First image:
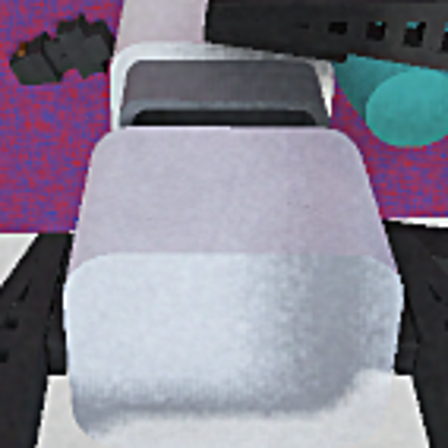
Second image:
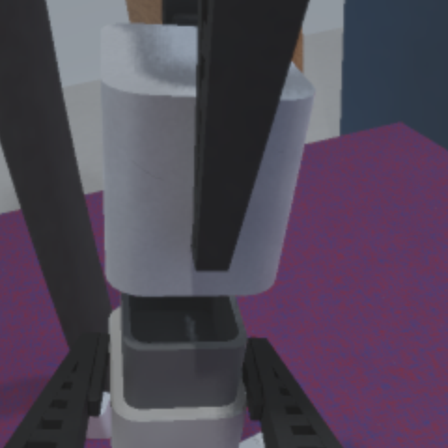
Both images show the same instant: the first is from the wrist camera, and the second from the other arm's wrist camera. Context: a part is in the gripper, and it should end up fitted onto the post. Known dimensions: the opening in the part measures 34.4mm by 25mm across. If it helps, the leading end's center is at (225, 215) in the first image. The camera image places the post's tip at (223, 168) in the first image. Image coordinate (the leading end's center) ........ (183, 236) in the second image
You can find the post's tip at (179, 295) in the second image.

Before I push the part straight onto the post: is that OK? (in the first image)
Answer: Yes. It's lined up and straight, so push it straight on.
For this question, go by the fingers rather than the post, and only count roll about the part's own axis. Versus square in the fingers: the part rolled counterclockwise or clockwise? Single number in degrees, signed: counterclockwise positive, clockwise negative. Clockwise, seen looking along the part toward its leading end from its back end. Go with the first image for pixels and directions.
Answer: 0.0
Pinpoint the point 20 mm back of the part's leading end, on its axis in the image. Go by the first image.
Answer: (229, 296)
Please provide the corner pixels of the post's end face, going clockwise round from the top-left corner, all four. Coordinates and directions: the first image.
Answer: (117, 99), (331, 101), (320, 230), (122, 229)
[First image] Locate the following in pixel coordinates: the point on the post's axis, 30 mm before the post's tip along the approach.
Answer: (228, 275)
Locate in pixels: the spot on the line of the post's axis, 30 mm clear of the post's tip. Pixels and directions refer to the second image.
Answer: (190, 158)
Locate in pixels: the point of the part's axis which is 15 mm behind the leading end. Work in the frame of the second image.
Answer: (189, 161)
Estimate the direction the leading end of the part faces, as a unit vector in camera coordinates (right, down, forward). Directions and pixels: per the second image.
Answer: [-0.07, 0.76, 0.65]
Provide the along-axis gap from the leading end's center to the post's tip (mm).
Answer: 14.5
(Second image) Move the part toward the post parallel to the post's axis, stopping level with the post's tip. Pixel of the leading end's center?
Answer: (178, 295)
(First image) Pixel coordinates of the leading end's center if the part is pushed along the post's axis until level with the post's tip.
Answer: (223, 168)
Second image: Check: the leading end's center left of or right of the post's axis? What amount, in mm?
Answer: 0.2 mm left
